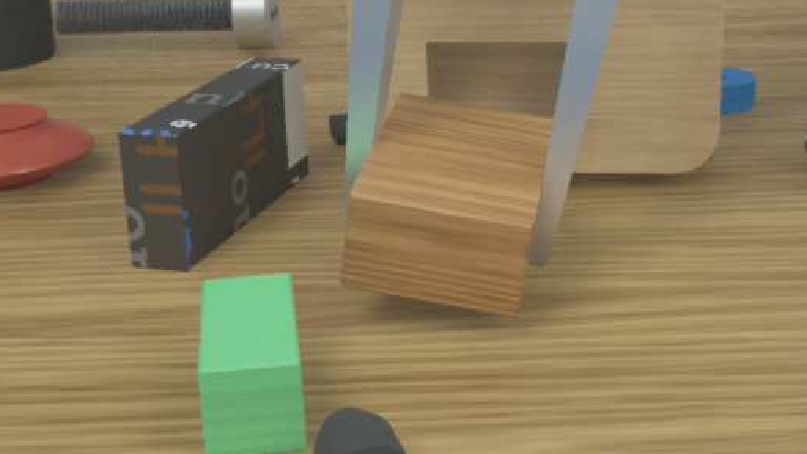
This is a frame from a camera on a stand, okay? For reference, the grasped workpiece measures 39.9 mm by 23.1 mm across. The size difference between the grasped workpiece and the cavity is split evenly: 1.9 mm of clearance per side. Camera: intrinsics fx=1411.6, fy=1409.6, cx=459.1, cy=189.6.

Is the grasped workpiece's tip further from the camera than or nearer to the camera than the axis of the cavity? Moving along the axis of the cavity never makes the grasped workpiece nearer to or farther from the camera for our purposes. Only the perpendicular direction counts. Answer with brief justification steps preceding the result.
Tip at (471, 146), cavity at (503, 88)
Gap along the axis ≈ 42.5 mm
Pushed straight in, it lands at (487, 104)
Its miss has a component of 20.1 px further from the camera
Scale that way ≈ 3.38 px/mm
Offset = 20.1 / 3.38 = 5.9 mm
Final answer: further
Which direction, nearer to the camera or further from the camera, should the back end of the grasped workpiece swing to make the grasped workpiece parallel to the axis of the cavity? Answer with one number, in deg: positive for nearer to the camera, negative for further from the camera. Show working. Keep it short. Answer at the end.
If it were straight, the grasped workpiece would be seen about 18° from end-on
It's seen about 23° from end-on
Its back end leans 23 - 18 = 5° further from the camera, so its tip points nearer to the camera
Final answer: 5
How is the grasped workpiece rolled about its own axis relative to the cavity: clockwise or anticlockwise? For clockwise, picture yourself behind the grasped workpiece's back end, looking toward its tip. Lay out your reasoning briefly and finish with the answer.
Across its tip, its midline runs from (398, 133) to (545, 159)
Matched to the cavity, that would run from (398, 145) to (546, 147)
So it's rolled about 10° clockwise
Final answer: clockwise
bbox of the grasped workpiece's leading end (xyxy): [393, 94, 552, 197]
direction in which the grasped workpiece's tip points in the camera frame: [0.13, -0.40, 0.91]
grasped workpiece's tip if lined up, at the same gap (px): (489, 129)
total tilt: 5°
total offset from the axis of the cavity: 6.6 mm
